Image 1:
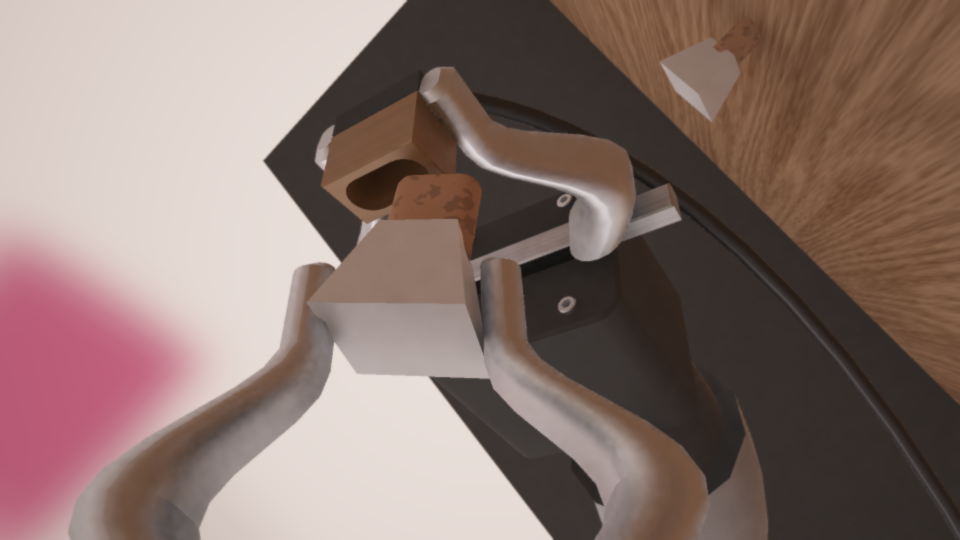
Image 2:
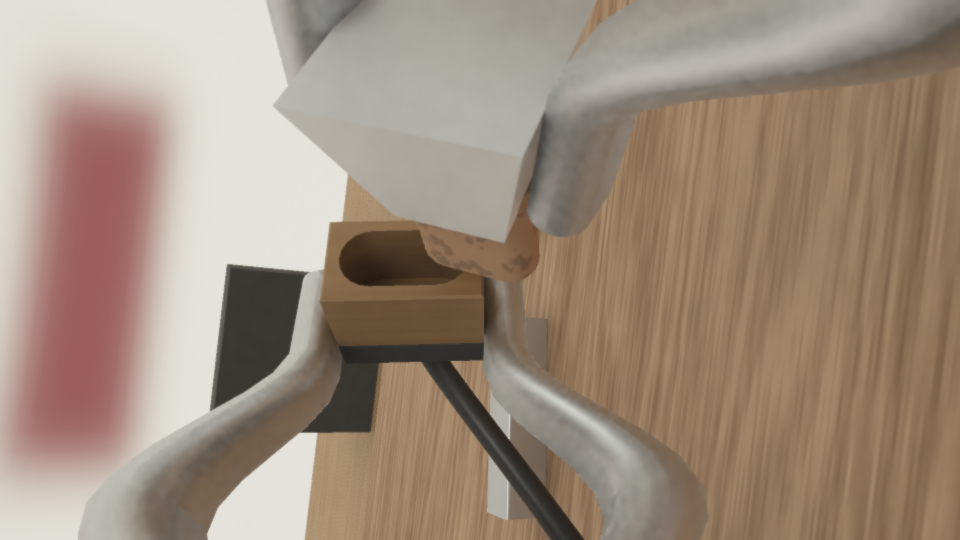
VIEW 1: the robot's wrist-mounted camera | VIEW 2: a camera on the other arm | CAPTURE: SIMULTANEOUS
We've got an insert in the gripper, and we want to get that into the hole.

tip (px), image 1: (439, 187)
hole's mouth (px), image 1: (387, 185)
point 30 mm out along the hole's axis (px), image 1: (371, 299)
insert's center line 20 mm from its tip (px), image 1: (422, 264)
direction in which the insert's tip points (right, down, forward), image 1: [0.12, -0.80, 0.58]
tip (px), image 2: (482, 253)
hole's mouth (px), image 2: (403, 257)
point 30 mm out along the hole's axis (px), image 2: (378, 119)
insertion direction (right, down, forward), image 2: [-0.01, 0.54, 0.84]
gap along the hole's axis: 4.6 mm
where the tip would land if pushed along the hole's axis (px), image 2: (482, 269)
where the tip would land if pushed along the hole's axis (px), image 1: (440, 171)

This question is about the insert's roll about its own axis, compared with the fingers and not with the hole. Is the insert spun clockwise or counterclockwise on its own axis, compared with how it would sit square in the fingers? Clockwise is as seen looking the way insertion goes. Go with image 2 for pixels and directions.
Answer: counterclockwise

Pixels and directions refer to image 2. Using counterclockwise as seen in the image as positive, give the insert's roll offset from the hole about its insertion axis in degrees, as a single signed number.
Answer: -23

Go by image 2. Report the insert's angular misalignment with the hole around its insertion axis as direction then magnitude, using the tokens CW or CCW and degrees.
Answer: CW 23

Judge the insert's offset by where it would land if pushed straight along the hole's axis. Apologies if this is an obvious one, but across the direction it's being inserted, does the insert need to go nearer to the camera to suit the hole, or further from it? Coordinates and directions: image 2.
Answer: further

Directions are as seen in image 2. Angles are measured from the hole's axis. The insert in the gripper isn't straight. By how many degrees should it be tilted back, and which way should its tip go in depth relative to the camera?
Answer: 3°, tip away from the camera

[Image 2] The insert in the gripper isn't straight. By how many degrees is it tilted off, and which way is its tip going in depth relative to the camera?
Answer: 3°, tip toward the camera

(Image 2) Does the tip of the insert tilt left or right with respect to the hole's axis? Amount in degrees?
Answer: 6° right

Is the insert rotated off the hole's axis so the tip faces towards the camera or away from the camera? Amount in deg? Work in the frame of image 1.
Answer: 3° towards
